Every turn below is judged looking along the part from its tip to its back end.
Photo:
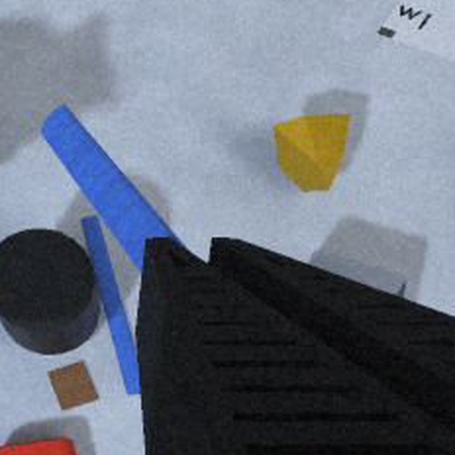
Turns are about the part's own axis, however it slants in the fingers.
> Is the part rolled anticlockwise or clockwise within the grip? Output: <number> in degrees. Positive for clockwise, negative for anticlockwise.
-32.0
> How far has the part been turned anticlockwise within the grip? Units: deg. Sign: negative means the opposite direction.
+32.0
